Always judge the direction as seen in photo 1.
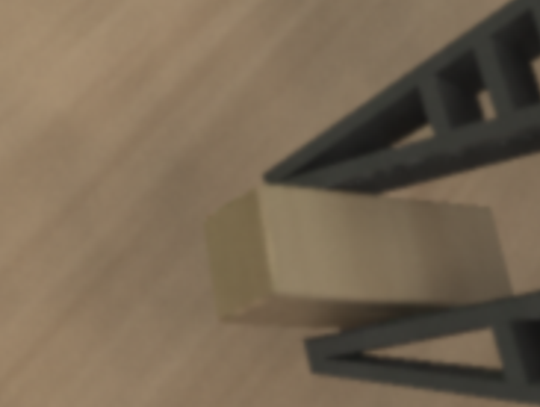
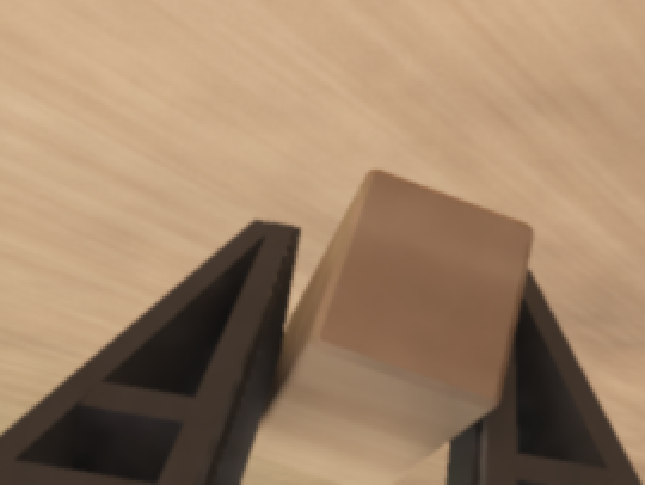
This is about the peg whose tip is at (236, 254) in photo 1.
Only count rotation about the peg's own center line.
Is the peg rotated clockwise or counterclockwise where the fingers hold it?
Counterclockwise

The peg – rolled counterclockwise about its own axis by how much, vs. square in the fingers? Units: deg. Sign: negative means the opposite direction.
6

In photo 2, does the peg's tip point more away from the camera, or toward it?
Away
